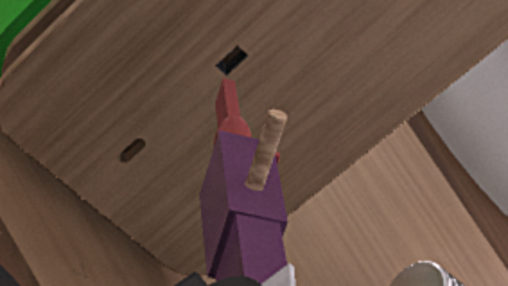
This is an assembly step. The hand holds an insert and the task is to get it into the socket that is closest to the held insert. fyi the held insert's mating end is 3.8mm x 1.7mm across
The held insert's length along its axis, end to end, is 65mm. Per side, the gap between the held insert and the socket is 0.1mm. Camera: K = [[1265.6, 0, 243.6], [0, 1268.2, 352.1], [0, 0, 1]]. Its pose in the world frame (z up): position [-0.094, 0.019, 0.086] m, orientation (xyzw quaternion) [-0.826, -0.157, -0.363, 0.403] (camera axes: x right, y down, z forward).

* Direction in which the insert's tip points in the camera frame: [-0.07, -0.60, 0.79]
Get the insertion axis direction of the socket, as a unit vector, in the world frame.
[0.00, 1.00, 0.00]
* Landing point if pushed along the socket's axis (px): (222, 51)
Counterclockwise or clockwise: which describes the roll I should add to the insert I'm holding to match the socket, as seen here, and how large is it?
Clockwise, 30°.
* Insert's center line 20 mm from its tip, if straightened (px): (228, 168)
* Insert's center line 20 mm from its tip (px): (235, 164)
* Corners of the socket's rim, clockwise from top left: (216, 65), (237, 46), (247, 55), (226, 74)
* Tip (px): (224, 91)
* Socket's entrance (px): (231, 60)
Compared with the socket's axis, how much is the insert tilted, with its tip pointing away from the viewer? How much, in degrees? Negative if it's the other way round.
1
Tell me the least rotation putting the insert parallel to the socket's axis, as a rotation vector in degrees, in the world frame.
[3, 0, 0]
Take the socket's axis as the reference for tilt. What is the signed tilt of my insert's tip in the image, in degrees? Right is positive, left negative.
-2°
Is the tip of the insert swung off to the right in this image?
No.
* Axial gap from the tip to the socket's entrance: 12.0 mm
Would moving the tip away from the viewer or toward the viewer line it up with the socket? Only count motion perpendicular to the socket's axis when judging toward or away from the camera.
Away
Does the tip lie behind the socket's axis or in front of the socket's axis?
In front
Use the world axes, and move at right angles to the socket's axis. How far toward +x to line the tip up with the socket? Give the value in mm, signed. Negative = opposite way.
1.9
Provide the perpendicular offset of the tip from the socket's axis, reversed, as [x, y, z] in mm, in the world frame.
[1.9, 0.0, 0.0]
